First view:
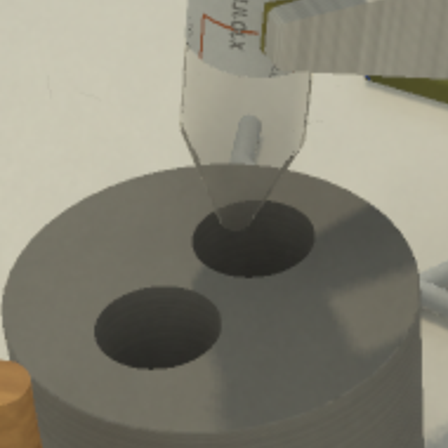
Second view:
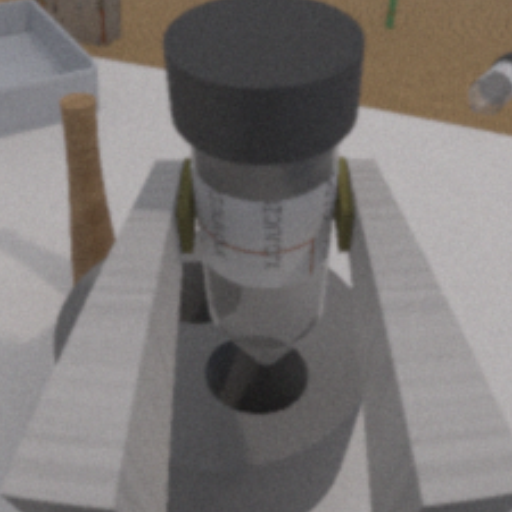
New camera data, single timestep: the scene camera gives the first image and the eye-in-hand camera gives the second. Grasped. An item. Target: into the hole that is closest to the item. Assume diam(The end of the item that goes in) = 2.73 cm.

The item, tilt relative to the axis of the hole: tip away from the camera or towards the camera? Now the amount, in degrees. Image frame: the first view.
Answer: away, 1.2°

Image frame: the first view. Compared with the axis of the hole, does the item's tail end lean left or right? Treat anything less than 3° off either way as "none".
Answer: right

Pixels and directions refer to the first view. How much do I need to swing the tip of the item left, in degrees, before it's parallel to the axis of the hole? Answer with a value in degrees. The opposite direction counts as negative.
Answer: -8.8

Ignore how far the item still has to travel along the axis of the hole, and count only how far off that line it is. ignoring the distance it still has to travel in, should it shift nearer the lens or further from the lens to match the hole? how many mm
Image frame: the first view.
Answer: nearer the lens, 1 mm

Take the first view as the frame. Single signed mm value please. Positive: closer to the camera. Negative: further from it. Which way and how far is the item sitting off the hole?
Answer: -1
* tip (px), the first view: (234, 221)
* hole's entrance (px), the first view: (253, 238)
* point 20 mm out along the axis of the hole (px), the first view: (246, 163)
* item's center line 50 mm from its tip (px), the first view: (252, 25)
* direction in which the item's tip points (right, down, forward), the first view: [-0.13, 0.62, 0.78]
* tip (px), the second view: (266, 354)
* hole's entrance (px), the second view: (256, 372)
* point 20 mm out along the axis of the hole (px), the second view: (261, 323)
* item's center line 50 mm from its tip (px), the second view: (265, 226)
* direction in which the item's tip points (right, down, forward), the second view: [0.00, 0.81, 0.59]
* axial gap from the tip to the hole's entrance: 0.4 cm
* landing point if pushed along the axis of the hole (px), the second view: (265, 363)
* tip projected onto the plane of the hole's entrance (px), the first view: (236, 236)
